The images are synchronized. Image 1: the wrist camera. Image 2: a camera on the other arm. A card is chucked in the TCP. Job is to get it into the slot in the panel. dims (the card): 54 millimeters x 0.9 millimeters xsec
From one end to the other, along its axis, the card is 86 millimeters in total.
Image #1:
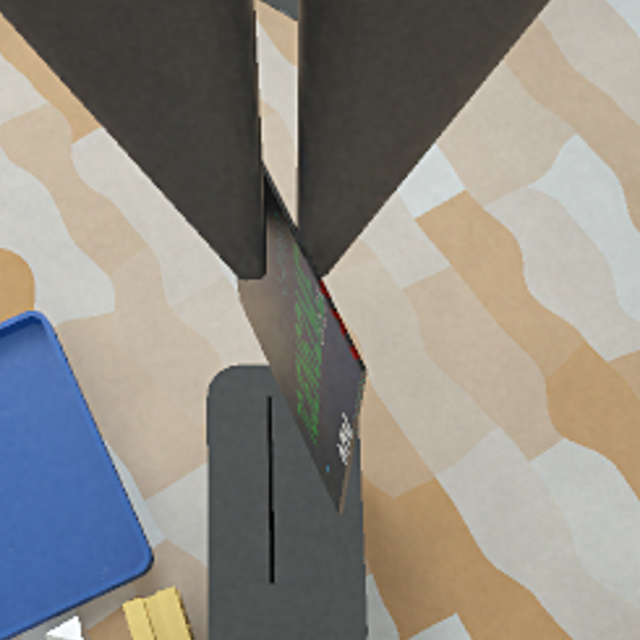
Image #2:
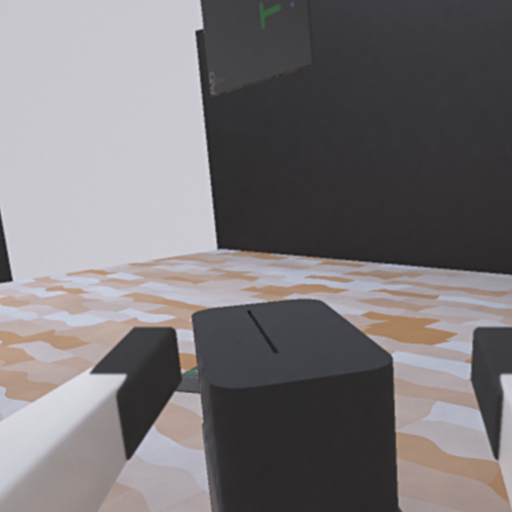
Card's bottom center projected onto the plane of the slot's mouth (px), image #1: [289, 471]
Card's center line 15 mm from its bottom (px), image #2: [251, 24]
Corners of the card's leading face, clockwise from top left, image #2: [212, 95], [308, 65], [311, 65], [215, 95]

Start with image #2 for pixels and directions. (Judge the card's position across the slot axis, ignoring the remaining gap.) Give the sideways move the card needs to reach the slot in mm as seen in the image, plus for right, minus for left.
-5 mm

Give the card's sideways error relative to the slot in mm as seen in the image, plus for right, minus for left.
+5 mm

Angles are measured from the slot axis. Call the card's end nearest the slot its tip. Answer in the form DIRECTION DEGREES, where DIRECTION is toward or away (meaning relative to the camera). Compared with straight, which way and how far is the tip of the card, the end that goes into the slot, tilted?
toward 2

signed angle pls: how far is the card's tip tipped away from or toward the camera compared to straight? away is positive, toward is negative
-2°
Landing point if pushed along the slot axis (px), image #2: [276, 323]
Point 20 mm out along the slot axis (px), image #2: [255, 261]
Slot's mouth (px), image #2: [260, 328]
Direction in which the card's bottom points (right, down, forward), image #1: [0.07, 0.29, 0.95]

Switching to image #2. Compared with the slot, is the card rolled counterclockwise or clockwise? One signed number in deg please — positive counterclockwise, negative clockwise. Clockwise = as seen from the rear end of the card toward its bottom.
+22

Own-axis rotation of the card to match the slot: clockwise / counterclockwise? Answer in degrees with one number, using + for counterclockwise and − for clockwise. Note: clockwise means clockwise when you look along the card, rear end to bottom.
-22
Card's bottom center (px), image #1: [289, 403]

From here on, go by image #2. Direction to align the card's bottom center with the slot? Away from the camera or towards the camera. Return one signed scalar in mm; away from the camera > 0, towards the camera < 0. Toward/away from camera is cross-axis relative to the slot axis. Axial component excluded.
-5
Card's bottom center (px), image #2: [257, 82]
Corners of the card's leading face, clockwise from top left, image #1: [242, 306], [245, 305], [339, 507], [335, 509]
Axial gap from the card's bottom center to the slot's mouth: 69 mm
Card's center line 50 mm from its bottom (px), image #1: [284, 309]
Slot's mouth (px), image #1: [271, 487]
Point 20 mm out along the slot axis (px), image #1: [269, 473]

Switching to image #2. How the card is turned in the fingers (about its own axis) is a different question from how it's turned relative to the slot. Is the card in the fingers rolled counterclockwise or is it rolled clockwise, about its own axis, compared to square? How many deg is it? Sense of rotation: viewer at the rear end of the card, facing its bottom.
Counterclockwise, 22°

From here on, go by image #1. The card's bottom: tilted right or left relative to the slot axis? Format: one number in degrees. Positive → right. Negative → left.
+1
